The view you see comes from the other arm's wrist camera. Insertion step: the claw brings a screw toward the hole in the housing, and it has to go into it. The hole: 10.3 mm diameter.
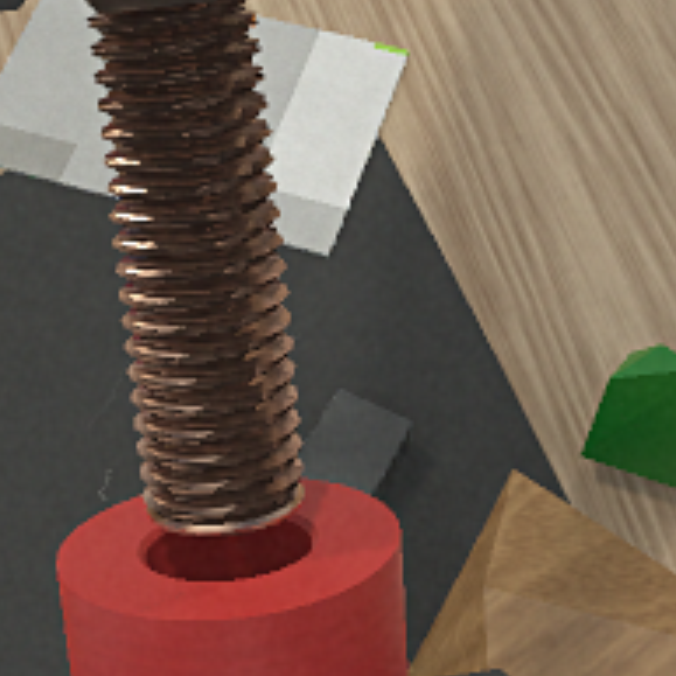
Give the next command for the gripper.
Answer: It's lined up and straight, so guide it straight in.
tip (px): (225, 506)
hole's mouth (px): (228, 542)
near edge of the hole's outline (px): (231, 577)
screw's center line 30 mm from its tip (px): (171, 13)
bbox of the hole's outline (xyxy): [144, 508, 311, 578]
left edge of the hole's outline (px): (144, 550)
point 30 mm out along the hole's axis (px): (174, 54)
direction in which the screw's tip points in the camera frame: [0.14, 0.96, 0.23]
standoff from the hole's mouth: 2 mm
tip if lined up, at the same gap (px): (224, 507)
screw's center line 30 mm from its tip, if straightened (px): (170, 13)
